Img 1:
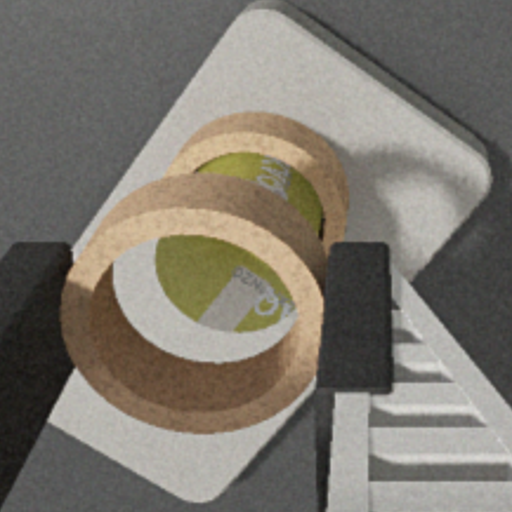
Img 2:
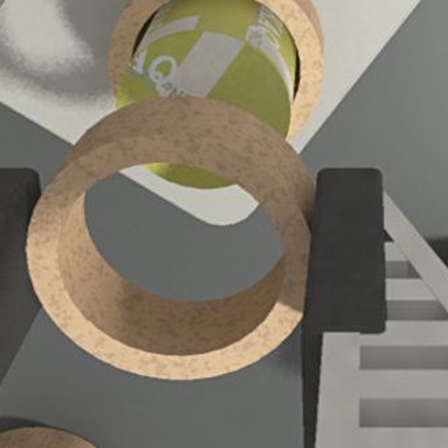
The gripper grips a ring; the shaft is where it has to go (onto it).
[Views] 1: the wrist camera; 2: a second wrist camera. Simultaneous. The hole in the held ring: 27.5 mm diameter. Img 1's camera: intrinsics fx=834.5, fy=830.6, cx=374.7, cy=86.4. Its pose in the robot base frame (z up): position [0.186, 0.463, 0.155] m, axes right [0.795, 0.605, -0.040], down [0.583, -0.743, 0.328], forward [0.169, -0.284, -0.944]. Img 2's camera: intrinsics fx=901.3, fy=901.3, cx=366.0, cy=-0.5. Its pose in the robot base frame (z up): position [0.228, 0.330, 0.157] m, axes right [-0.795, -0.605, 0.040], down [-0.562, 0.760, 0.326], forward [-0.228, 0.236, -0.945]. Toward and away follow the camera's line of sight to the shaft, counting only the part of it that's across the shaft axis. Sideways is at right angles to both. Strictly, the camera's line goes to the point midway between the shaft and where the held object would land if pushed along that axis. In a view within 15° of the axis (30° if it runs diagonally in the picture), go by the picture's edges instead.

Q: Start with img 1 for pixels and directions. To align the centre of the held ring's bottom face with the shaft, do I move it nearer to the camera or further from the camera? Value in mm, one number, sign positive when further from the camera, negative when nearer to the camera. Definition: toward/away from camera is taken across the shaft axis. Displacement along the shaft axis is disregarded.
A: 6.8
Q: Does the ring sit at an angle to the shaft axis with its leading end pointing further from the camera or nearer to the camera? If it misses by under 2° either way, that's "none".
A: none
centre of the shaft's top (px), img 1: (231, 267)
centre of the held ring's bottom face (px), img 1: (209, 282)
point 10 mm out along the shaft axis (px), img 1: (218, 302)
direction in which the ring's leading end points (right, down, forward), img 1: [0.00, -0.33, 0.94]
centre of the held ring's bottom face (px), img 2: (188, 214)
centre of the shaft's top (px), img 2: (203, 113)
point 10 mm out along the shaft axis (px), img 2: (194, 145)
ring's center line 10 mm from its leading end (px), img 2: (172, 259)
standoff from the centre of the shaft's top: 15.6 mm
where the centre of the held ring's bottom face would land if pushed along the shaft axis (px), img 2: (203, 156)
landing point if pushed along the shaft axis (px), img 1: (231, 228)
